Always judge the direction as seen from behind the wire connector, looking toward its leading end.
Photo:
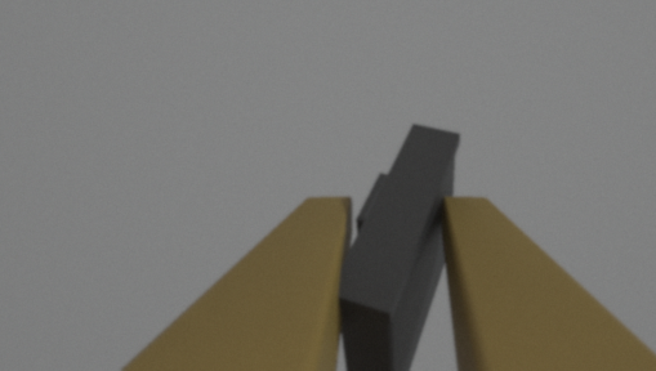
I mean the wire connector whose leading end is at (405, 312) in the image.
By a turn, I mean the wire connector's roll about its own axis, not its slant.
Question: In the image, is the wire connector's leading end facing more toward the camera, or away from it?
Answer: Away
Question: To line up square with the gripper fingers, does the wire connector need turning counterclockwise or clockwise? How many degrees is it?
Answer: Counterclockwise, 19°
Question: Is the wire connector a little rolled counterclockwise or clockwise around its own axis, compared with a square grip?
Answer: Clockwise
